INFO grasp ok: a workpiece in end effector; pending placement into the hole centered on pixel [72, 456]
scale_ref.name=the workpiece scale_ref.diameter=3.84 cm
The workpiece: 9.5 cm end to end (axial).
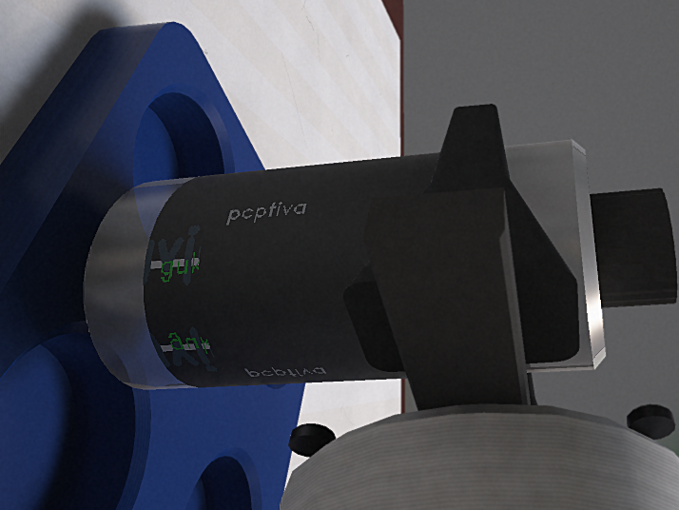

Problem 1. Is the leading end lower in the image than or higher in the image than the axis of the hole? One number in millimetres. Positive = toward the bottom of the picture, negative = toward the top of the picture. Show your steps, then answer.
Leading end at (152, 282), hole at (72, 456)
Gap along the axis ≈ 7.9 mm
Pushed straight in, it lands at (113, 284)
Its miss has a component of 171.5 px toward the top of the picture
Scale that way ≈ 5.9 px/mm
Offset = 171.5 / 5.9 = 29.1 mm
Answer: -29.1
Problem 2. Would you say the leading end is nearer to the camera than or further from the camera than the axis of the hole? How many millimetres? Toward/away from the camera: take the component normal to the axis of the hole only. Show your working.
Leading end at (152, 282), hole at (72, 456)
Gap along the axis ≈ 7.9 mm
Pushed straight in, it lands at (113, 284)
Its miss has a component of 20.4 px further from the camera
Scale that way ≈ 3.76 px/mm
Offset = 20.4 / 3.76 = 5.4 mm
Answer: 5.4 mm further
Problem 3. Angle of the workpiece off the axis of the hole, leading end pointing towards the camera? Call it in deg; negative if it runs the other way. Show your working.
Leading end at (152, 282)
50 mm back along its center line: (406, 263)
If it were straight, that would be at (411, 266)
The difference has a component of 5.0 px nearer to the camera
At about 1.32 px/mm, that's 5.0 / 1.32 = 3.8 mm
Its rear end leans asin(3.8 / 50) = 4° that way, so its leading end points further from the camera
Answer: -4
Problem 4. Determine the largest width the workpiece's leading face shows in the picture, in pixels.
186
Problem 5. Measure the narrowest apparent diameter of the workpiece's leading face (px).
121
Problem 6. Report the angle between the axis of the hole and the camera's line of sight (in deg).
54
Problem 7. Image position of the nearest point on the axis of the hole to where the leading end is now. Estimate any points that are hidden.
(116, 454)
